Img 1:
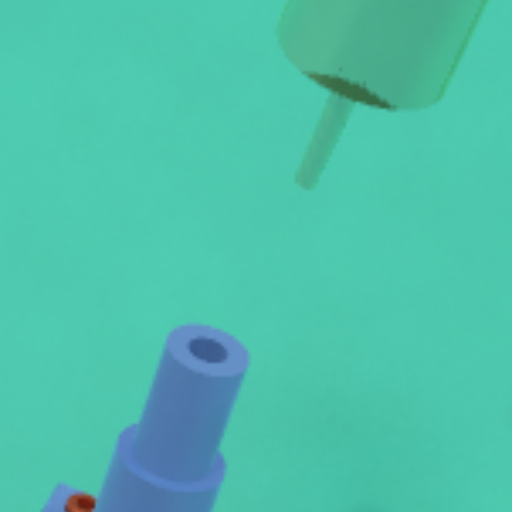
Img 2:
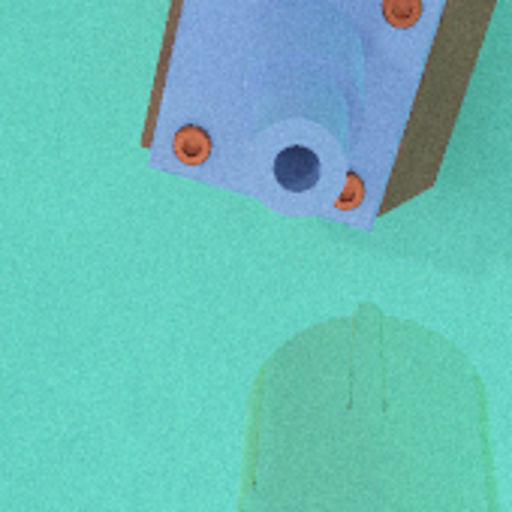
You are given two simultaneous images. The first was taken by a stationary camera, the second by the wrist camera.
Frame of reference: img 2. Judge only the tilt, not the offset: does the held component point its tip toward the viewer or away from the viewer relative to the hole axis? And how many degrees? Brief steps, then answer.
If it were straight, the held component would be seen about 25° from end-on
It's seen about 30° from end-on
Its back end leans 30 - 25 = 5° away from the viewer, so its tip points toward the viewer
So: toward, 5 degrees

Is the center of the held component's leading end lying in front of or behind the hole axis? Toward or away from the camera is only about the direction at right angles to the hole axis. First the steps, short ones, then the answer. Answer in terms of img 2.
Img 2: tip at (367, 313), hole at (297, 169)
Img 1: tip at (304, 182), hole at (208, 350)
Let g be the gap along the axis, d the offset away from img 2's camera, and s the offset to the right in img 2
s ≈ 8.3 mm
In img 2 it looks 13.8 mm out along the axis: 0.35 g + 0.93 d - 0.06 s = 13.8
In img 1 it looks 25.2 mm out along the axis: 0.83 g + 0.08 d + 0.55 s = 25.2
Solving: g = 24.3 mm, d = 6.2 mm
So: behind

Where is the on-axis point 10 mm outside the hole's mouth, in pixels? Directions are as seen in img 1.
(228, 291)

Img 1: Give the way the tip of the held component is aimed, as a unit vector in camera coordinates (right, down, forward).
[-0.25, 0.75, 0.61]

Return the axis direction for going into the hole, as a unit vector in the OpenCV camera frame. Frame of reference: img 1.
[-0.17, 0.77, 0.61]

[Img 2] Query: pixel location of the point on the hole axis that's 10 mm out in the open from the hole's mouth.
(294, 202)

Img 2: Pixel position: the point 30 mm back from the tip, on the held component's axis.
(367, 480)

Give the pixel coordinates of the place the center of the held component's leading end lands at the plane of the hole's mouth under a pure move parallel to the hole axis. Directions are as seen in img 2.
(366, 223)

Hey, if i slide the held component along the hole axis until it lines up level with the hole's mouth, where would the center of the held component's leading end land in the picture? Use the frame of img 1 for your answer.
(253, 326)
